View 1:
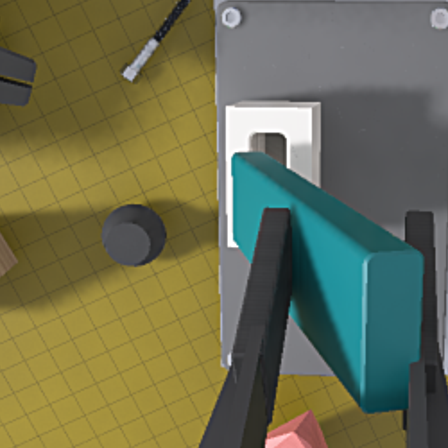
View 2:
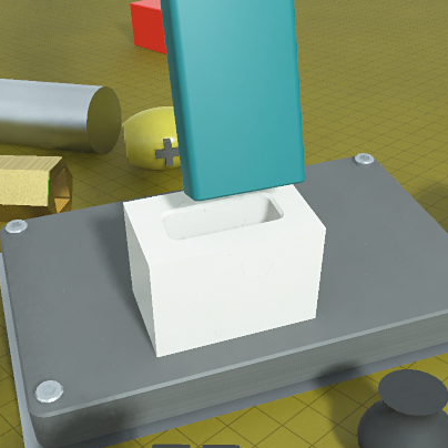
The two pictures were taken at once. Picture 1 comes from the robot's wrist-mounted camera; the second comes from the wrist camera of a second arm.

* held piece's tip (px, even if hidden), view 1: (248, 197)
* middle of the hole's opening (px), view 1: (268, 178)
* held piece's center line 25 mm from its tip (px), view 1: (267, 215)
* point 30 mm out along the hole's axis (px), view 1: (251, 196)
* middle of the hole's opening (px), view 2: (221, 215)
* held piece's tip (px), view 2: (244, 187)
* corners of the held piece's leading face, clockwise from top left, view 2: (185, 193), (289, 175), (305, 182), (195, 202)
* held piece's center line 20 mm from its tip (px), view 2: (236, 97)
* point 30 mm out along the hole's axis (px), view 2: (221, 99)
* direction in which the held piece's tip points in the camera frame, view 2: [0.11, 0.94, 0.34]
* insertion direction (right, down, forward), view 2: [0.01, 0.76, 0.65]
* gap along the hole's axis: 9.6 mm
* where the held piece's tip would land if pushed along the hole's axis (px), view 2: (244, 222)
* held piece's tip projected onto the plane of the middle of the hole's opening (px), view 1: (254, 191)
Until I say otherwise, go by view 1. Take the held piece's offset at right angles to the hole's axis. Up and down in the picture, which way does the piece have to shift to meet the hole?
Up
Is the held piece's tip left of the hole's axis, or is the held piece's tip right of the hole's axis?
left
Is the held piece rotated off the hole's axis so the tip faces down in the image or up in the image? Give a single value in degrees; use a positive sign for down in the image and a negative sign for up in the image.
-1
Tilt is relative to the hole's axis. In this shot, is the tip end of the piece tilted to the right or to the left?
It's tilted to the left.
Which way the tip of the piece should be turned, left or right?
It should be turned to the right.
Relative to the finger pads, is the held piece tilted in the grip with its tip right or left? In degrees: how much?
21 degrees left
